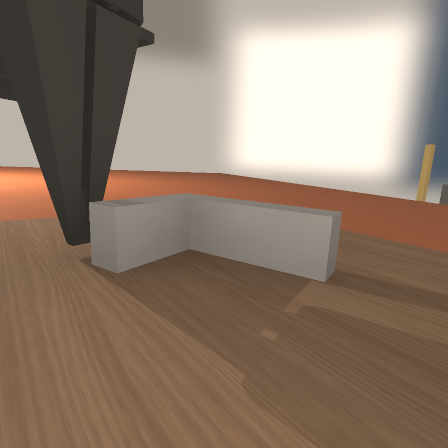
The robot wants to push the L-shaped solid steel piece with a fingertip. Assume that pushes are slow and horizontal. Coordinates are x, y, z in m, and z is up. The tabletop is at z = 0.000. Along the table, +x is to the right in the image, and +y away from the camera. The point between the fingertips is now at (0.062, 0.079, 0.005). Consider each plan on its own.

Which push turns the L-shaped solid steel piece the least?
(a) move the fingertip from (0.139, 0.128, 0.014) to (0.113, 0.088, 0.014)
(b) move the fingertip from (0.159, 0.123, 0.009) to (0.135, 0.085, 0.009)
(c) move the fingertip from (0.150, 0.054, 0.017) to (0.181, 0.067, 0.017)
(b)

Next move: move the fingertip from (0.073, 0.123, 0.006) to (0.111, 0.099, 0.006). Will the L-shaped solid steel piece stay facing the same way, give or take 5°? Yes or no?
Yes

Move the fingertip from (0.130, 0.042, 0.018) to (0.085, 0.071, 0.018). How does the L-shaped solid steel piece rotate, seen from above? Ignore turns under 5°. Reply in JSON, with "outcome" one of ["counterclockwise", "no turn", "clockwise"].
{"outcome": "clockwise"}
